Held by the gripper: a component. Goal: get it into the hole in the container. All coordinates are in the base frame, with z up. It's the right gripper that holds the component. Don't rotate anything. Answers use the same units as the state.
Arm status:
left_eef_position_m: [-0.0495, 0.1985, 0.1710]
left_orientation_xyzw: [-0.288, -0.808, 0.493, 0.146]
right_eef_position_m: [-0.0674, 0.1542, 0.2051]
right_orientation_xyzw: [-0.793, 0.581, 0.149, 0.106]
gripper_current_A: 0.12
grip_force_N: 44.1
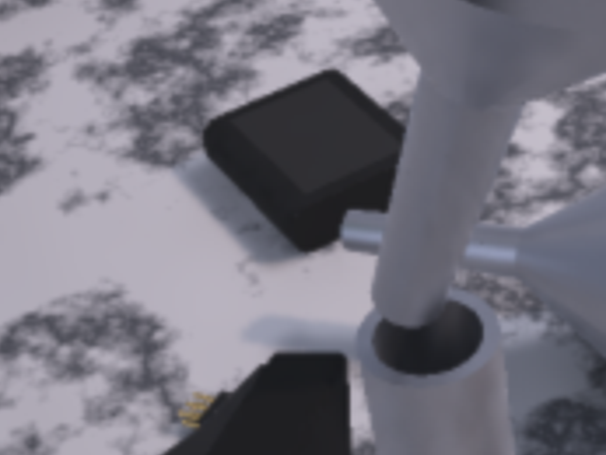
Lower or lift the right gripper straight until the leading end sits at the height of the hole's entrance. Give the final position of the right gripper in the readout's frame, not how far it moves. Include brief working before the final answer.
Now at [-0.0674, 0.1542, 0.2051]
Move by [0.0000, 0.0000, -0.0089]
x: -0.0674 + 0.0000 = -0.0674
y: 0.1542 + 0.0000 = 0.1542
z: 0.2051 - 0.0089 = 0.1962
So: [-0.0674, 0.1542, 0.1962]
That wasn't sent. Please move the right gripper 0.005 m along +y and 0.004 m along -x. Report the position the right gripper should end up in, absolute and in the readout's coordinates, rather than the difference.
[-0.0714, 0.1592, 0.2051]
